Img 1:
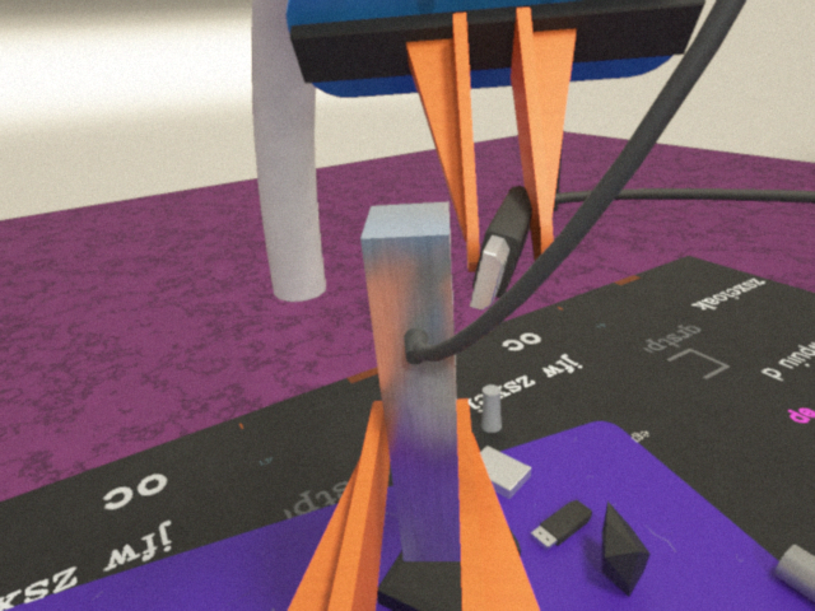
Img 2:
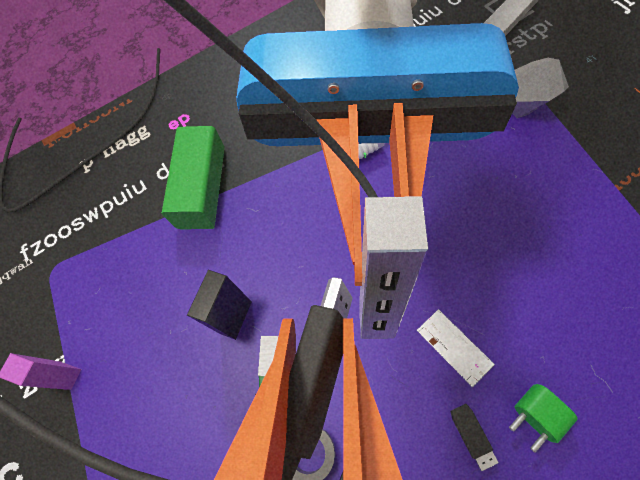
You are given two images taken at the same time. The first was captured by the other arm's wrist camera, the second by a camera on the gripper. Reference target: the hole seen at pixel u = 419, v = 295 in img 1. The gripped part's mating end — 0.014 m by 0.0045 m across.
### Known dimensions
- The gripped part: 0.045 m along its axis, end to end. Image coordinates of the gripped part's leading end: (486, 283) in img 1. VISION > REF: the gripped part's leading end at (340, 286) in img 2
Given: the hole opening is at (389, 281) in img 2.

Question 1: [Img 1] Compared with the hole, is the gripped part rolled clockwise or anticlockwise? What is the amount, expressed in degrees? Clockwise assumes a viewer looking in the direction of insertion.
13° anticlockwise

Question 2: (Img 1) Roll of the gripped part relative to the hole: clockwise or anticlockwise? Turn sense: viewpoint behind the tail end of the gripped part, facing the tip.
Anticlockwise

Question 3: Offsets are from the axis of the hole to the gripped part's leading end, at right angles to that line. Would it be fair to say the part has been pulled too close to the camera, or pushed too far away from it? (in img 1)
pulled

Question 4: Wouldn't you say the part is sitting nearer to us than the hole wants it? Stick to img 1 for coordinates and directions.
Yes

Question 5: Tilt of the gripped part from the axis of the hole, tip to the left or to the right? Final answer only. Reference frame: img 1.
Left

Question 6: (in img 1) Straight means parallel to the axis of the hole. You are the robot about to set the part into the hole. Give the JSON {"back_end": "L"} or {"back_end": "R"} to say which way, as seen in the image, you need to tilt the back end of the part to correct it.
{"back_end": "L"}
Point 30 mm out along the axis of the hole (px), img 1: (423, 238)
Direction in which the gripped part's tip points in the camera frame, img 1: [-0.33, 0.49, -0.81]
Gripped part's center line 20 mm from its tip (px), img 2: (320, 354)
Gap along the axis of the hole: 2 mm
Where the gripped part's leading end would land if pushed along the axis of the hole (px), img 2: (340, 280)
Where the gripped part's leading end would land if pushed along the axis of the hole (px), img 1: (486, 287)
